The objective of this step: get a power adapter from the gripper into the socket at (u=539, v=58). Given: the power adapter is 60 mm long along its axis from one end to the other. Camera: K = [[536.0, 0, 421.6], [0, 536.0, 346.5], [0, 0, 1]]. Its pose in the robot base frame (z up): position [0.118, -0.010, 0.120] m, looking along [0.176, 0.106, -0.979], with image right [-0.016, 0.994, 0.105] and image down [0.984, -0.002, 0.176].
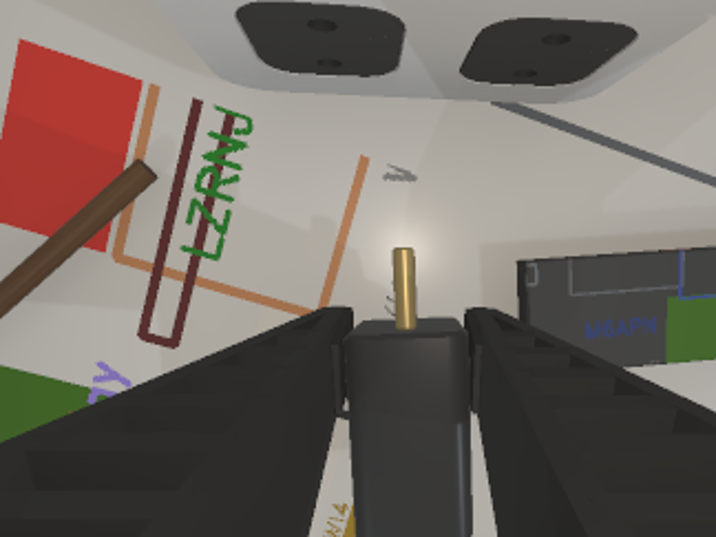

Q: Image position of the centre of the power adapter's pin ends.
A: [404, 249]
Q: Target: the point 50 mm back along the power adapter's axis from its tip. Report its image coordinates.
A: [413, 469]
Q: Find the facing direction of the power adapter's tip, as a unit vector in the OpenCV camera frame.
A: [-0.04, -0.99, -0.14]
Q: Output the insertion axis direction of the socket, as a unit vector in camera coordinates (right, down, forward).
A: [0.02, -0.98, -0.18]
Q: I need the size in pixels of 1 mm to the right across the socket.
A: 5.1
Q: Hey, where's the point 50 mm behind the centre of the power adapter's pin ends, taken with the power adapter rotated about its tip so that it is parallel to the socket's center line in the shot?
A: [402, 467]
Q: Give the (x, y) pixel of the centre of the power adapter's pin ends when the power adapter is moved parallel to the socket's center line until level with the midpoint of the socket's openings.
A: [406, 63]
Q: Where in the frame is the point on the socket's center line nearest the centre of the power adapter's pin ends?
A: [529, 251]
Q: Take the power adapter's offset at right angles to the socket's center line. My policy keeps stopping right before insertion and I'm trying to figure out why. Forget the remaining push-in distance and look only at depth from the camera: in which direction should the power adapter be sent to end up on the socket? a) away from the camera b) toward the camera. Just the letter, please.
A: b
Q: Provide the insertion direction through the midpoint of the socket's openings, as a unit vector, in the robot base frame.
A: [-1.00, 0.00, 0.00]
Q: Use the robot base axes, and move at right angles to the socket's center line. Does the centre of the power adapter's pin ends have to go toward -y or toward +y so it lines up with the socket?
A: +y
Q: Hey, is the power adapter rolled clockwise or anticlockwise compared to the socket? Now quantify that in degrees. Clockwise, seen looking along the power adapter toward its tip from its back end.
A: Anticlockwise, 6 deg
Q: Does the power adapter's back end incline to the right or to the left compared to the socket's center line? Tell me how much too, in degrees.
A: Right, 3 deg
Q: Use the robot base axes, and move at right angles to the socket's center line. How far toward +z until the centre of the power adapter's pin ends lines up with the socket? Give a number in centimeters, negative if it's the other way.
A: +0.7
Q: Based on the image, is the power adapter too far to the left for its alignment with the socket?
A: Yes
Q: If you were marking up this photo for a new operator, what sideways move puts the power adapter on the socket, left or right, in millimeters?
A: Right, 27 mm
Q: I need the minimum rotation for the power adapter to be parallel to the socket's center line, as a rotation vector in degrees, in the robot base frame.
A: [0, 2, -3]
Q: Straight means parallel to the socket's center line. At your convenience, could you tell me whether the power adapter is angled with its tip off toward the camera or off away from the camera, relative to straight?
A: Away
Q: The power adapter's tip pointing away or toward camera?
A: away
